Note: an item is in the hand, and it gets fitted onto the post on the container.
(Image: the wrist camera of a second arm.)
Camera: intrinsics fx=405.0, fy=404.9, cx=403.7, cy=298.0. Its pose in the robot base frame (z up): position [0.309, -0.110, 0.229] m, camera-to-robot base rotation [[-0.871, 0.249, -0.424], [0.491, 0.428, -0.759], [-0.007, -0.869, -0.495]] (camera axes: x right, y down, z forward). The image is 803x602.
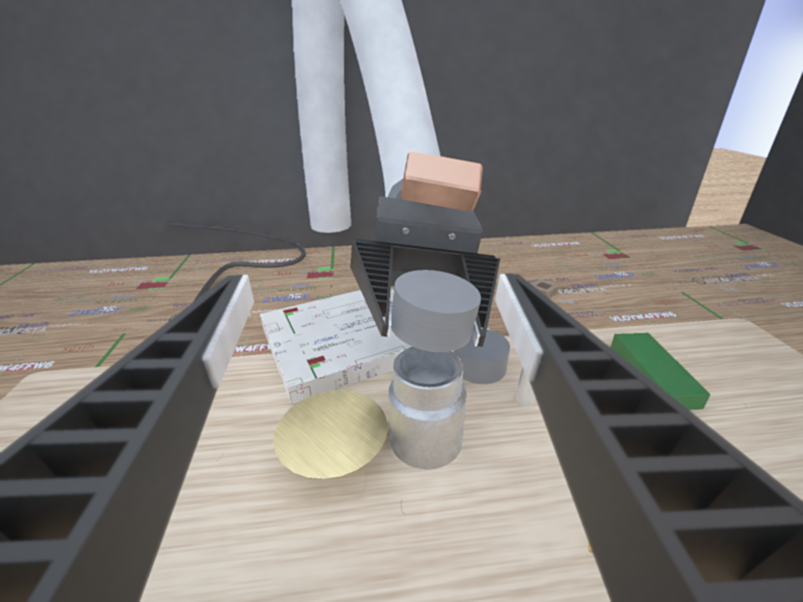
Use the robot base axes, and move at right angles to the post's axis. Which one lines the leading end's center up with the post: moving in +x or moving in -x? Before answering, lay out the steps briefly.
Move right ≈ -0.9 mm, along [-0.83, 0.55, 0.00]
Move away from the camera ≈ 6.5 mm, along [-0.55, -0.83, 0.00]
x: -0.9 × -0.83 + 6.5 × -0.55 = -2.8 mm
Answer: -x

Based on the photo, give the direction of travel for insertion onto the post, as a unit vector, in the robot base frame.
[0.00, 0.00, -1.00]

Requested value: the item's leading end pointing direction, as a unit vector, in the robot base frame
[0.12, -0.07, -0.99]

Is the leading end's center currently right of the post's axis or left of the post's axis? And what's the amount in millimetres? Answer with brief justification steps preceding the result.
Leading end at [430, 326], post at [427, 364]
Gap along the axis ≈ 32.9 mm
Pushed straight on, it lands at [429, 371]
Its miss has a component of 1.4 px right
Scale that way ≈ 1.6 px/mm
Offset = 1.4 / 1.6 = 0.9 mm
Answer: Right, 0.9 mm

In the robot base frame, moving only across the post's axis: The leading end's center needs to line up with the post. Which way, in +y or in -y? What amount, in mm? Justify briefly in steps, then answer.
Move right ≈ -0.9 mm, along [-0.83, 0.55, 0.00]
Move away from the camera ≈ 6.5 mm, along [-0.55, -0.83, 0.00]
y: -0.9 × 0.55 + 6.5 × -0.83 = -5.9 mm
Answer: -y, 5.9 mm

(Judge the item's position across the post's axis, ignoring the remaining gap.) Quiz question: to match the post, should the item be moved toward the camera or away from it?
Away from it

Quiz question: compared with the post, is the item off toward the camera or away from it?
Toward it

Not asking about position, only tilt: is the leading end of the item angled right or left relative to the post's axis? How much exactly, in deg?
Left, 8°
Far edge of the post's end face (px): [428, 344]
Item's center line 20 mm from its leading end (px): [436, 297]
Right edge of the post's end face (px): [461, 365]
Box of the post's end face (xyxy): [394, 344, 461, 387]
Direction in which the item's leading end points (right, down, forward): [-0.13, 0.86, 0.50]
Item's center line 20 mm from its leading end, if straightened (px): [431, 296]
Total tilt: 8°
